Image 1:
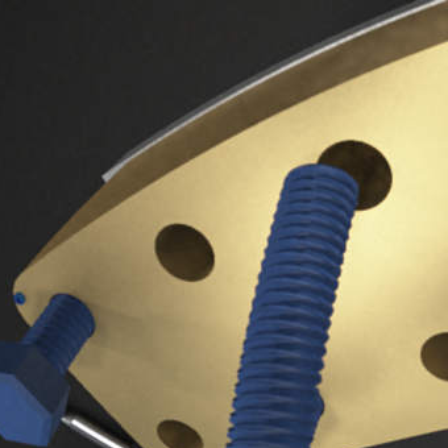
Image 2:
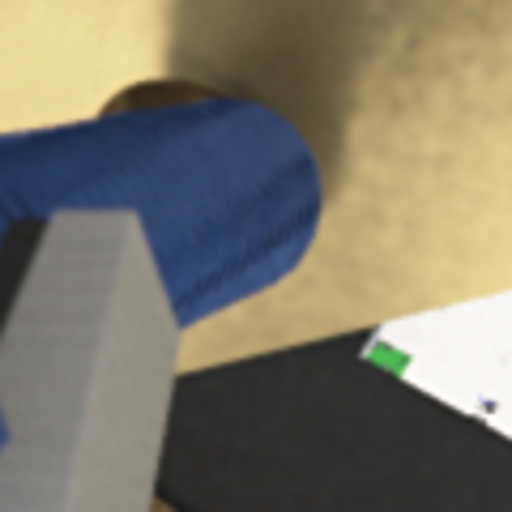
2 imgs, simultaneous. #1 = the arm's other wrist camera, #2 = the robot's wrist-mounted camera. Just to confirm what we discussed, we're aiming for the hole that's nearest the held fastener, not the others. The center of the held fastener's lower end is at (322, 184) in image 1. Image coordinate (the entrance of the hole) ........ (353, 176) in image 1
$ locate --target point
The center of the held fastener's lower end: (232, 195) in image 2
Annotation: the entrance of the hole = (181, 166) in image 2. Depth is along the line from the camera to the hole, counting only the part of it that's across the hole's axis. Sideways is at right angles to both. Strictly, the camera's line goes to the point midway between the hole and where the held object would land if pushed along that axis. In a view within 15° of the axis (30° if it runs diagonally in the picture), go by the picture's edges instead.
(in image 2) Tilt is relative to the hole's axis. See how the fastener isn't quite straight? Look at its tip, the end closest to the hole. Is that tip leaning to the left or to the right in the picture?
Right

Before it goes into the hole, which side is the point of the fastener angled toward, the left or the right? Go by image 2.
It's angled toward the right.

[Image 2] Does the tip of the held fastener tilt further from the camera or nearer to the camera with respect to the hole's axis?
Further
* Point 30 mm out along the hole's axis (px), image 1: (305, 257)
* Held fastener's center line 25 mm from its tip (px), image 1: (295, 296)
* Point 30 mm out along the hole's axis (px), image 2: (57, 389)
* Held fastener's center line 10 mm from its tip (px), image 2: (194, 207)
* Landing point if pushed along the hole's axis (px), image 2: (244, 172)
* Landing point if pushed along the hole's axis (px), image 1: (327, 177)

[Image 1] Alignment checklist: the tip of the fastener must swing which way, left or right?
right

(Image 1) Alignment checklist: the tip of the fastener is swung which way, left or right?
left
